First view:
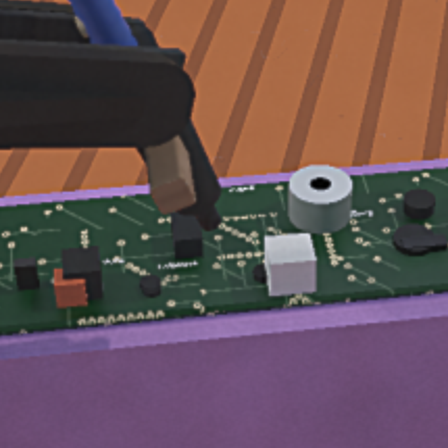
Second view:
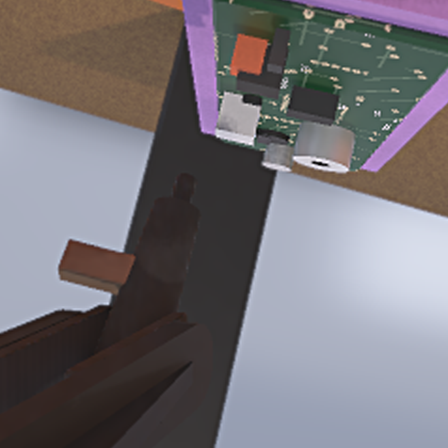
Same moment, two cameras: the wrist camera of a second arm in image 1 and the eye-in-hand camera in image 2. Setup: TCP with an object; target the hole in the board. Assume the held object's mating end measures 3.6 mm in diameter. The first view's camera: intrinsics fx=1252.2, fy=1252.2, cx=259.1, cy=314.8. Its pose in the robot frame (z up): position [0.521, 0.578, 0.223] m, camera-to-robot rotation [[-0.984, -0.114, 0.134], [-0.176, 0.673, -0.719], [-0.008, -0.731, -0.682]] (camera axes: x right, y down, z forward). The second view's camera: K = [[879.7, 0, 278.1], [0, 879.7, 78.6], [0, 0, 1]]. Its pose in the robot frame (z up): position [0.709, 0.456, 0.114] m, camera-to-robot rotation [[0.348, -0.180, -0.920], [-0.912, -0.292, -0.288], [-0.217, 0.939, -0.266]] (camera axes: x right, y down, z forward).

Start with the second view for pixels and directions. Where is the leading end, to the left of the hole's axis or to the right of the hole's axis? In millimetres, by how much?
Left, 23.9 mm
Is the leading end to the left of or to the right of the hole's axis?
Left
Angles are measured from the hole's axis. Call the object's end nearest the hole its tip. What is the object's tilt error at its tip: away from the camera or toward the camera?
The tip is off by 20° away from the camera.
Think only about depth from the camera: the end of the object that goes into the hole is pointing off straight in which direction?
Away from the camera
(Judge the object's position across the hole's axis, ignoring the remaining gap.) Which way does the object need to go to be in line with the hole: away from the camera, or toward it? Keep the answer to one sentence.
It needs to go away from the camera.
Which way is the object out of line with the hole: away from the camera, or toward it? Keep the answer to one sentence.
It is out of line toward the camera.
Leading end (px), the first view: [211, 223]
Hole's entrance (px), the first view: [320, 183]
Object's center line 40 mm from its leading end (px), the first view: [108, 31]
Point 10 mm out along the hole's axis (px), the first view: [321, 139]
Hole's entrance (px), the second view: [320, 164]
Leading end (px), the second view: [187, 178]
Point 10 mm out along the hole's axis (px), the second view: [310, 212]
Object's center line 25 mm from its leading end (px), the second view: [144, 312]
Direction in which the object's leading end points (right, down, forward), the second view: [0.21, -0.79, 0.58]
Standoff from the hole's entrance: 12.0 mm
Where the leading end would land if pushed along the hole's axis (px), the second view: [203, 113]
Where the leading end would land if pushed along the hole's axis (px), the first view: [214, 278]
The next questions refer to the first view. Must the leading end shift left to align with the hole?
No
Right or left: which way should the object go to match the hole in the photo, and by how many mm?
Right, 19.1 mm
